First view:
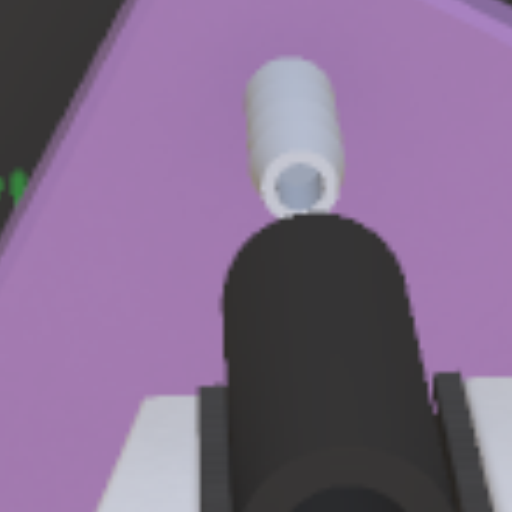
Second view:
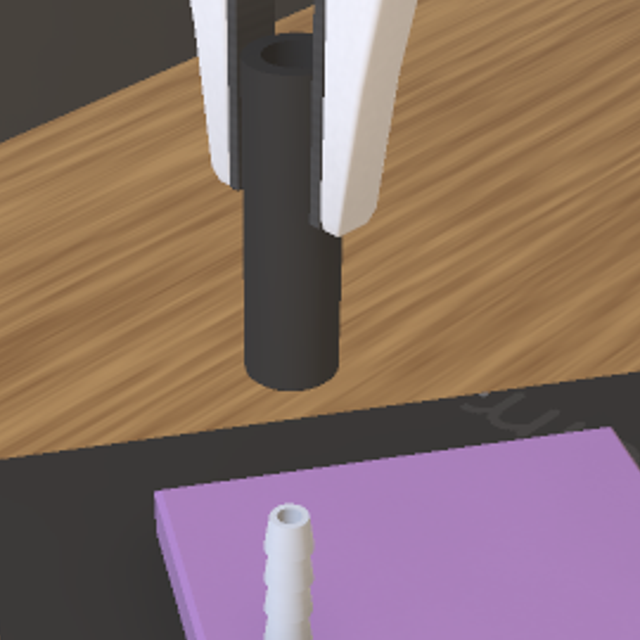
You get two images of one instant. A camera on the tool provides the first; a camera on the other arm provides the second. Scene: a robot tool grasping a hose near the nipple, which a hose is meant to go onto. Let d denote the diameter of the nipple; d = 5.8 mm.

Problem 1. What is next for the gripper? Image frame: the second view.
It's lined up and straight, so slide it straight on.
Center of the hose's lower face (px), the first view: [314, 298]
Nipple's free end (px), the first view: [300, 187]
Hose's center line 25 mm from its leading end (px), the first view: [338, 480]
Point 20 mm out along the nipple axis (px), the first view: [314, 300]
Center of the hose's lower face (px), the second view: [291, 367]
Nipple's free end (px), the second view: [289, 516]
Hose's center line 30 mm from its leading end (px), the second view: [294, 86]
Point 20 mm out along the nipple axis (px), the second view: [291, 362]
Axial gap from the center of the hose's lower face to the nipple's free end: 19 mm
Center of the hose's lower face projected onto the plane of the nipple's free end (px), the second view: [290, 515]
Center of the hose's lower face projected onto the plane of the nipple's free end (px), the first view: [300, 189]
